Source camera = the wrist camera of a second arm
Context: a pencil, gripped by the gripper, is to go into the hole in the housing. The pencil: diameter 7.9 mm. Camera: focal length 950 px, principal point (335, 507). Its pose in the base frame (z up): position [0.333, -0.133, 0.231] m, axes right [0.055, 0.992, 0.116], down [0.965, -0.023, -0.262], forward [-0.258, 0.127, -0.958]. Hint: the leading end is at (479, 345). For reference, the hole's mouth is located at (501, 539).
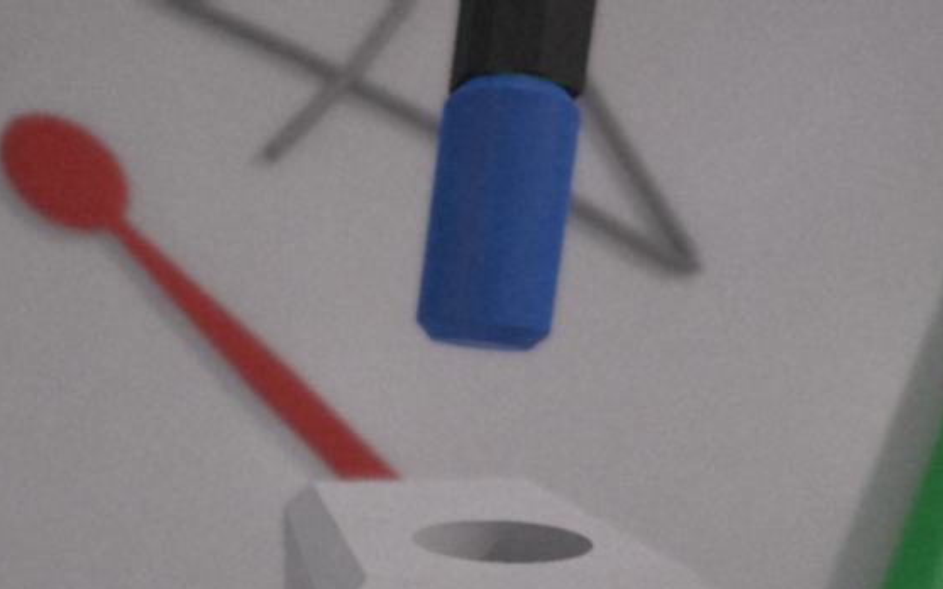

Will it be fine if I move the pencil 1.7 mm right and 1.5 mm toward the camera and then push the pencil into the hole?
No. Tilt the pencil's rear end 6° left and 7° toward the camera, pivoting on its leading end. Then make that move, and push it straight in.
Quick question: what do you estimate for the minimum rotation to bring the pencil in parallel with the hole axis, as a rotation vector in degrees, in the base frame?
[3, 5, 7]
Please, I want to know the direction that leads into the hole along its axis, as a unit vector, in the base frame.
[0.89, 0.00, -0.46]
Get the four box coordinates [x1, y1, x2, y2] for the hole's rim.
[411, 520, 593, 563]
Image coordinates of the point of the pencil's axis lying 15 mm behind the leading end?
(515, 79)
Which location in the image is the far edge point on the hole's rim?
(500, 520)
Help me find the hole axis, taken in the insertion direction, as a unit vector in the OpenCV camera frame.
[0.00, 0.98, 0.21]
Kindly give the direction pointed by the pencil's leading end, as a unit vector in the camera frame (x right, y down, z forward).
[-0.12, 0.99, 0.10]
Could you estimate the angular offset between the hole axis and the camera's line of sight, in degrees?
76°
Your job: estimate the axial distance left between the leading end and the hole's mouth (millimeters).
11.2 mm
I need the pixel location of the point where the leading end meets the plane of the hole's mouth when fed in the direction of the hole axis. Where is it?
(473, 532)
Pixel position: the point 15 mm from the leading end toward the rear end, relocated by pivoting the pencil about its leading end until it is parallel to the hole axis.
(489, 68)
